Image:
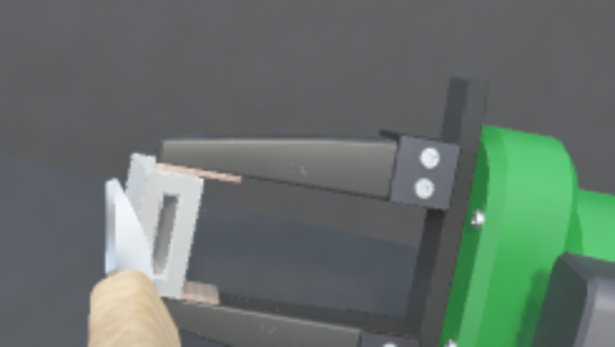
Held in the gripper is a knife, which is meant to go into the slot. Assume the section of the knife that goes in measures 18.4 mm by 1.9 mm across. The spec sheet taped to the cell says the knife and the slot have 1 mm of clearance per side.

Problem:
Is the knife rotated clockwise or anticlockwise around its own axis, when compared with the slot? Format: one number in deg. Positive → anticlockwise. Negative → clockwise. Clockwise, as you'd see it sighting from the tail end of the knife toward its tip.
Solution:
37
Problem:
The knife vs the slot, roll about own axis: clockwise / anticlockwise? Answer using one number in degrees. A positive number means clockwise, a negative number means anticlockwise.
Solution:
-37
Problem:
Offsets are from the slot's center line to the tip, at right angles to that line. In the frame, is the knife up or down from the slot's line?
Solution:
It's up from the line in the frame.
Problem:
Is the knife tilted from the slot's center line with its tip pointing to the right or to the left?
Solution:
Right
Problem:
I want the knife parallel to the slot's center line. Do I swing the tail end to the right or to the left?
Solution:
Right
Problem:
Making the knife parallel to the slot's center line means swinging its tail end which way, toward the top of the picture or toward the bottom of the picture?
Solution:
Up
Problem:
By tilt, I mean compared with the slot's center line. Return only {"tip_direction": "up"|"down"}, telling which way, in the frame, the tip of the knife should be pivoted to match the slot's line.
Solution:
{"tip_direction": "down"}
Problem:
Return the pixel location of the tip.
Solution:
[128, 204]
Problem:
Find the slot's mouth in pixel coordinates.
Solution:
[164, 236]
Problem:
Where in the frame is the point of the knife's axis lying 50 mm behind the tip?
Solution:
[133, 286]
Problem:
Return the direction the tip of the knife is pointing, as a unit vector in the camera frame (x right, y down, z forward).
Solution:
[-0.01, -0.25, 0.97]
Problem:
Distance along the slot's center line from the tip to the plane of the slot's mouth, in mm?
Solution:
Can't tell exactly when looking along the axis: probably 0 to 18 mm. A look from the side would help.
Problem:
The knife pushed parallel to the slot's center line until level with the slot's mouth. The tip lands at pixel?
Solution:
[124, 197]
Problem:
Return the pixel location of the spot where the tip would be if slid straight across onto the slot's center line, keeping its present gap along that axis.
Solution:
[170, 245]
